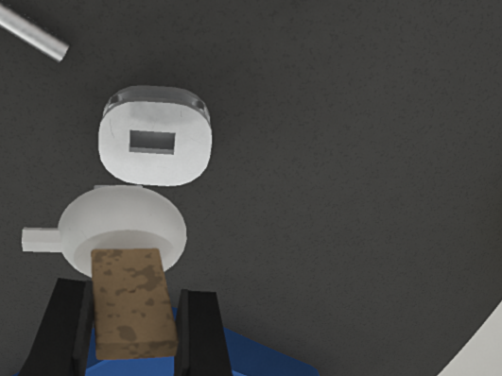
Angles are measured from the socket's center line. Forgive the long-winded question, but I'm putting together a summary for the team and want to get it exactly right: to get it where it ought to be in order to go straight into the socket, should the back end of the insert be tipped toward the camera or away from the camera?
Away
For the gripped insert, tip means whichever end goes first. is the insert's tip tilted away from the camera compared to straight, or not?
yes
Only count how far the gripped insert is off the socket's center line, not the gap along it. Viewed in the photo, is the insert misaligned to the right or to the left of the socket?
Left
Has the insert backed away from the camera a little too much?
Yes
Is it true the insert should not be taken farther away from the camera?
Yes
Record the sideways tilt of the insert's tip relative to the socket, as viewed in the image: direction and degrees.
Left, 9.4°
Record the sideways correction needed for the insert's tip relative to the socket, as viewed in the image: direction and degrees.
Right, 9.4°
